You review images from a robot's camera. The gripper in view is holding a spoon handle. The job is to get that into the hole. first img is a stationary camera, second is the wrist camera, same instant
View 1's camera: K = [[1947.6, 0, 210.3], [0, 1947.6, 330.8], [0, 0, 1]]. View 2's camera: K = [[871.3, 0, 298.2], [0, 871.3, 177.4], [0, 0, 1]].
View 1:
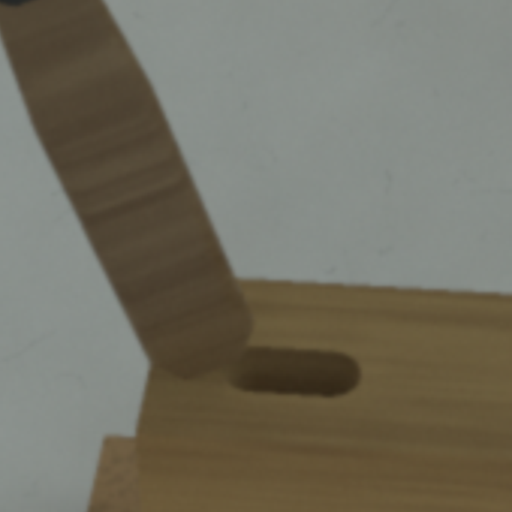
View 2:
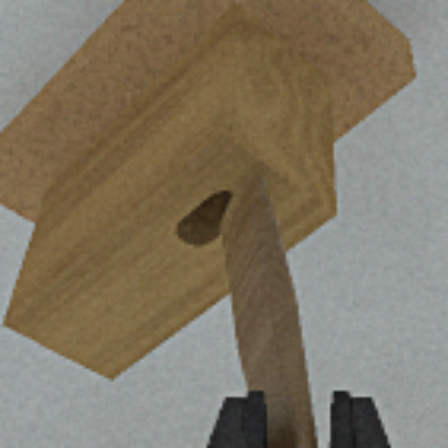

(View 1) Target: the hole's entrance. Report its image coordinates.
(291, 371)
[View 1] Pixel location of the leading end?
(211, 362)
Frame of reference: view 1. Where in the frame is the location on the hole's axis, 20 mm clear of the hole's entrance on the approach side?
(291, 240)
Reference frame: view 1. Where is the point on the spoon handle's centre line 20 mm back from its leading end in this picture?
(154, 240)
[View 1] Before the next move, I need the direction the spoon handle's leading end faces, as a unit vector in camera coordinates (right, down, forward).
[0.31, 0.68, 0.66]
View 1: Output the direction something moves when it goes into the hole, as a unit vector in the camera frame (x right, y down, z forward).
[0.03, 0.74, 0.68]
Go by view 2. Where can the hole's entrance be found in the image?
(211, 219)
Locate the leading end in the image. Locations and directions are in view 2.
(241, 194)
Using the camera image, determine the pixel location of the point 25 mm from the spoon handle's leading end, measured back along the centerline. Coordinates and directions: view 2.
(256, 271)
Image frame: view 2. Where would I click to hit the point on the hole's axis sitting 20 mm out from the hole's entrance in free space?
(202, 302)
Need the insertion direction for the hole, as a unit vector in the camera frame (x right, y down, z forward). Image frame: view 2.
[0.00, -0.66, 0.75]
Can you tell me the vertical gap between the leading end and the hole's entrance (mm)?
1.3 mm
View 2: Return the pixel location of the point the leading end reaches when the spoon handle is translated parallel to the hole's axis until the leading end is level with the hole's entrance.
(241, 189)
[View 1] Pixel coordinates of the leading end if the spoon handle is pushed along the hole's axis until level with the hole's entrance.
(211, 370)
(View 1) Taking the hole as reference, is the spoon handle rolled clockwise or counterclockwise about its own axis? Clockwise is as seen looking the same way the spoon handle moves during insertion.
Counterclockwise
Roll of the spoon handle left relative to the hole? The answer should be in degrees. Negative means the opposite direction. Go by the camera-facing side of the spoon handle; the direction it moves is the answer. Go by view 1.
-17
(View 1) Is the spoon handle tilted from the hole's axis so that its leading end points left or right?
Right
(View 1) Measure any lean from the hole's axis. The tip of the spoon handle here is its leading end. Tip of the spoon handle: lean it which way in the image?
Left
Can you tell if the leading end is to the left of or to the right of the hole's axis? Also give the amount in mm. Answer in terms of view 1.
Left, 9.4 mm
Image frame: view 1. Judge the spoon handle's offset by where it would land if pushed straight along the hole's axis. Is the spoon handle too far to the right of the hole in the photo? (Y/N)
N
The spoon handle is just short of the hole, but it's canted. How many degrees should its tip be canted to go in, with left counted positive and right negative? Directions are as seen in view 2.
-7°
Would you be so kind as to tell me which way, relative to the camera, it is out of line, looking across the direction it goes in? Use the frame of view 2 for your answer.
Toward the camera
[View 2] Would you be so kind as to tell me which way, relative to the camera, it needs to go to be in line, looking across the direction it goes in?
Away from the camera
